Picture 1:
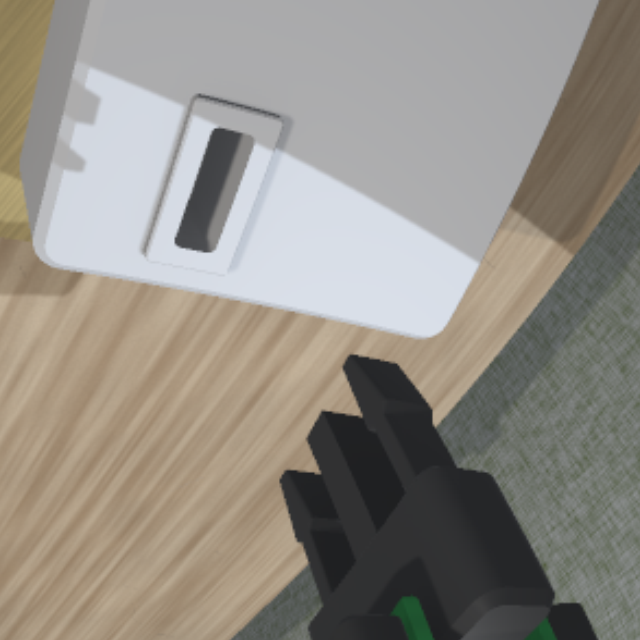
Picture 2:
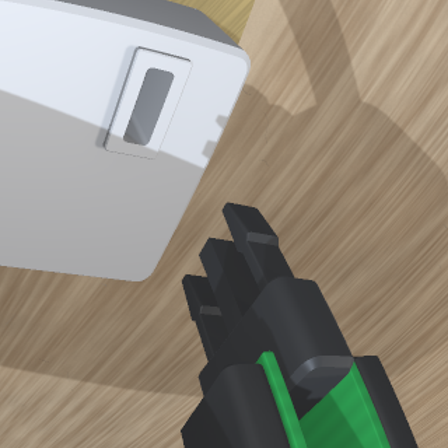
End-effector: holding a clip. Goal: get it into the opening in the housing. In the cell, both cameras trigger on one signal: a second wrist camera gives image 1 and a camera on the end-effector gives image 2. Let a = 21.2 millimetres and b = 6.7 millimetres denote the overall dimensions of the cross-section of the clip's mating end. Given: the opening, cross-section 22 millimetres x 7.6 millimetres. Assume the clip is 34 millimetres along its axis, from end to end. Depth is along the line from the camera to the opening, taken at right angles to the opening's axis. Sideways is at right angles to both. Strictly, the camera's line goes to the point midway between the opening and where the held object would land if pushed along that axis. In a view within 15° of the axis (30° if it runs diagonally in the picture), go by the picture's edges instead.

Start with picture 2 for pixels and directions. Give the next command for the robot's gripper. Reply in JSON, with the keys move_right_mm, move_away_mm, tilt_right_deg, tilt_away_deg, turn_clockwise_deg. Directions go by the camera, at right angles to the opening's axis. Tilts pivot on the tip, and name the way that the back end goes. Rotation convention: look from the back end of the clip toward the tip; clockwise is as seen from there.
{"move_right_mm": -0.1, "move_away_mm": 2.1, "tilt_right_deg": 0, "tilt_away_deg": 0, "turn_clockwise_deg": 0}

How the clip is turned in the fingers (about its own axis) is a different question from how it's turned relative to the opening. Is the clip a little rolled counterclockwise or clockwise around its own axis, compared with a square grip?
Clockwise

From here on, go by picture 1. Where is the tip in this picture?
(337, 425)

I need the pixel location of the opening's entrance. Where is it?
(214, 192)

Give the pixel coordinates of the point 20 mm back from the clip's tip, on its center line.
(399, 564)

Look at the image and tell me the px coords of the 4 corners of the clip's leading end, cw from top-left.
(349, 353), (399, 363), (325, 487), (278, 481)

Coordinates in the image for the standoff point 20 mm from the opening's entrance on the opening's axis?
(250, 255)

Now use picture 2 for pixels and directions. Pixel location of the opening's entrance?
(148, 108)

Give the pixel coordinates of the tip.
(218, 246)

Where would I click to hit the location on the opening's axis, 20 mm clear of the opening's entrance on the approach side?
(171, 150)

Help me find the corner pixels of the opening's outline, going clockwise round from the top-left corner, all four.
(148, 66), (175, 73), (147, 146), (121, 141)

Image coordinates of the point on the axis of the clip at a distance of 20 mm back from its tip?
(256, 337)

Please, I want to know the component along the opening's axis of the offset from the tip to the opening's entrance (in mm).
53.5 mm

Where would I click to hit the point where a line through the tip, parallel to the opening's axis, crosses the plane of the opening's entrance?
(144, 101)

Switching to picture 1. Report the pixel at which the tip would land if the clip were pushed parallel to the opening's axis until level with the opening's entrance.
(219, 202)
